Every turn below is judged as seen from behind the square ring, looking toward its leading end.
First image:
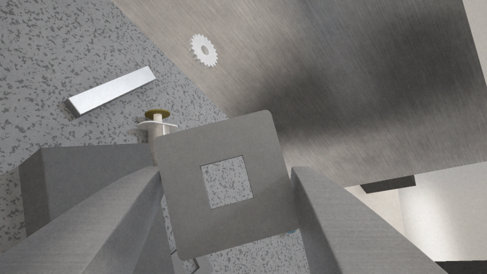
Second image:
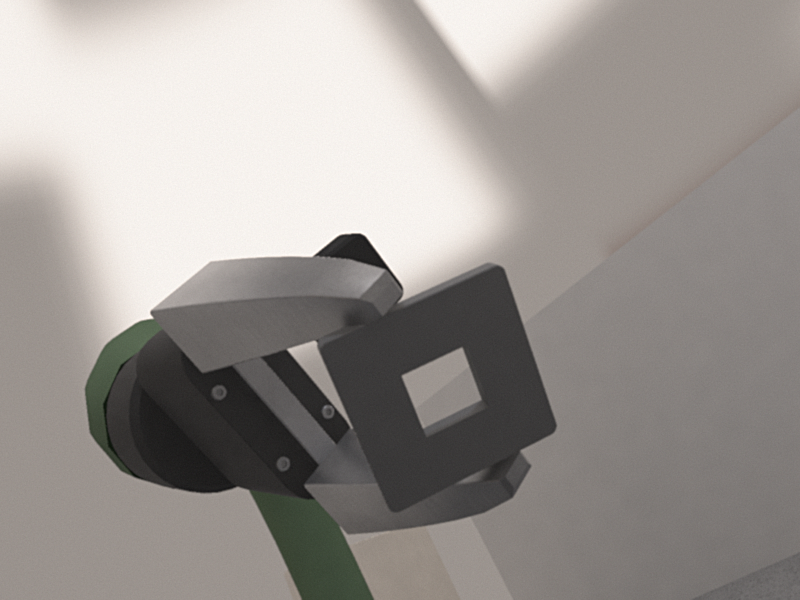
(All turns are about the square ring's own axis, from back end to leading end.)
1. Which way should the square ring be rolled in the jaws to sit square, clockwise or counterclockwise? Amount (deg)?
15 degrees clockwise
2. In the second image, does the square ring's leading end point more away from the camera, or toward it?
Toward
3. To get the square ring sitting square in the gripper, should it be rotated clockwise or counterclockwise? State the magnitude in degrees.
15 degrees clockwise
